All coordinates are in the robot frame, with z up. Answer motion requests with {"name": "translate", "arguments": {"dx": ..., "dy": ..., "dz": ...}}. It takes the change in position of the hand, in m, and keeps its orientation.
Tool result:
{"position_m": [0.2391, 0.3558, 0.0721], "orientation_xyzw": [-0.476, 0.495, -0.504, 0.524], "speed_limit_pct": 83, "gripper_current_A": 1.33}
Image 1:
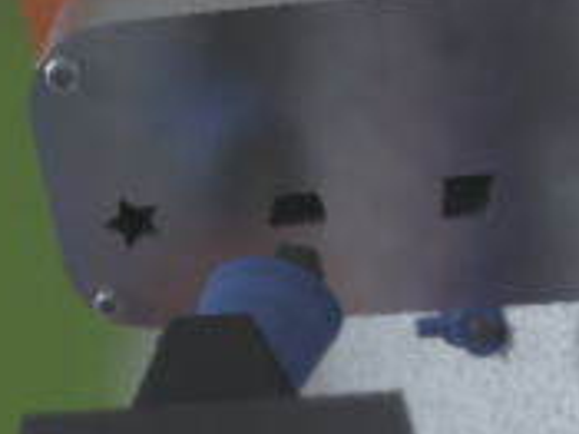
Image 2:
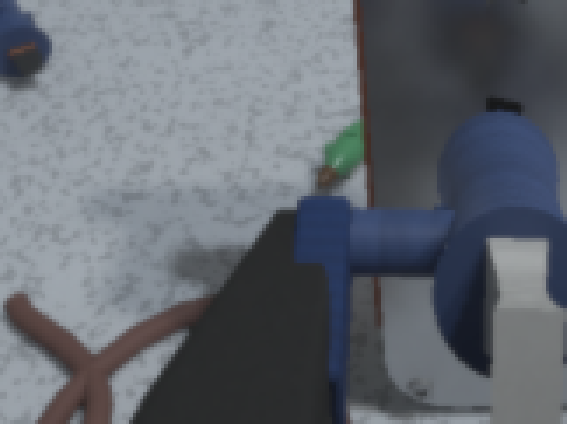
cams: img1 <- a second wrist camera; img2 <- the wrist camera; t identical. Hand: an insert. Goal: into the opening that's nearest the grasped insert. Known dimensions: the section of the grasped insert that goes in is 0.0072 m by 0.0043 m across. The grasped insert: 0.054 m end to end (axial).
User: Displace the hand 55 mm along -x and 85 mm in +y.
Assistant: {"name": "translate", "arguments": {"dx": -0.0550, "dy": 0.0850, "dz": 0.0000}}
